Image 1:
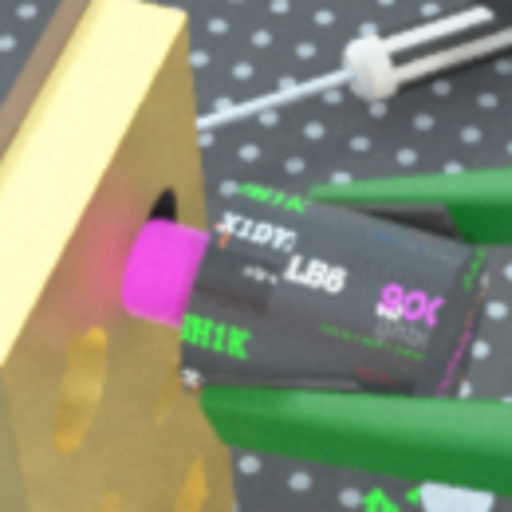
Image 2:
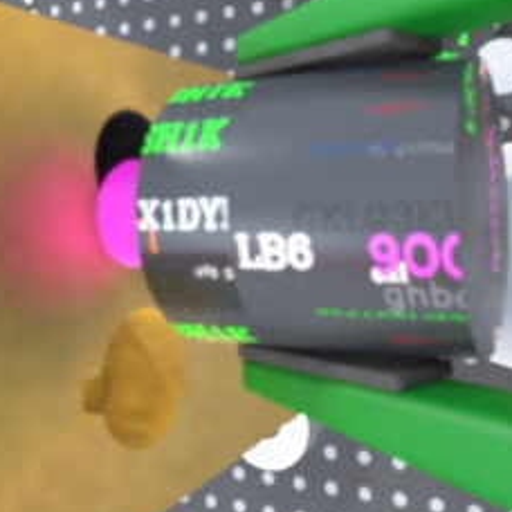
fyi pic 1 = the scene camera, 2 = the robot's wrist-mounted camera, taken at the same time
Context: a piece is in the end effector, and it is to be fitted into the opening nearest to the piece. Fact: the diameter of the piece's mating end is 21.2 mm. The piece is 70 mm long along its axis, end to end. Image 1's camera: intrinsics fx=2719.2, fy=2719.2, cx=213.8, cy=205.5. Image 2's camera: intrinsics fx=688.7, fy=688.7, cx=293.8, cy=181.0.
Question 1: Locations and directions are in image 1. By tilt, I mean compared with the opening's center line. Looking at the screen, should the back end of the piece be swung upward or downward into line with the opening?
upward

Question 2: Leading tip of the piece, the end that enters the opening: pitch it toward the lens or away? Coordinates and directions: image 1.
Toward the lens

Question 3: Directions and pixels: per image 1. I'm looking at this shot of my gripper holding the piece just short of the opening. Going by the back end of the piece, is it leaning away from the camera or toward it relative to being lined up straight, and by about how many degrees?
Toward the camera, 2°

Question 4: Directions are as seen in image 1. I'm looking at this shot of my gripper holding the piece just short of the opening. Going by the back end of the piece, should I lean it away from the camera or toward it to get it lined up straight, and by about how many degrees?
Away from the camera, 2°

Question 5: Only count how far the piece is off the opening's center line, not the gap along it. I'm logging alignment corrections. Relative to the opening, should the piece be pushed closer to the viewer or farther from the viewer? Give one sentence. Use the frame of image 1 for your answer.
It should be pushed farther from the viewer.

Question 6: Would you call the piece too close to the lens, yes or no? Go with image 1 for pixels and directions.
Yes

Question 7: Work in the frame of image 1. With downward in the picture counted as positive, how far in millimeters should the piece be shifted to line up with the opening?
-6.1 mm

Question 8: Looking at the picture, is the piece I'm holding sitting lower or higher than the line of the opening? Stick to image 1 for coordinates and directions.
lower
